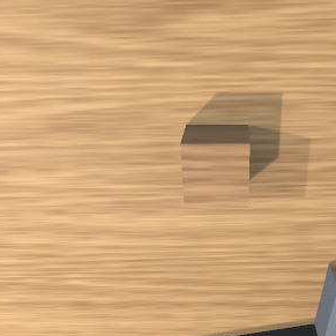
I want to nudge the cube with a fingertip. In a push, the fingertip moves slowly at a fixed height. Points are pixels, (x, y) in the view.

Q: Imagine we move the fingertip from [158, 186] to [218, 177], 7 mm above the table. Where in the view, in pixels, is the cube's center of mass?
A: [216, 165]

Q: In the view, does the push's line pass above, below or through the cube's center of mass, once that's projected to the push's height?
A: Below it

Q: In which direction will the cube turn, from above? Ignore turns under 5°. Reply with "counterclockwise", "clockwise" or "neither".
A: counterclockwise
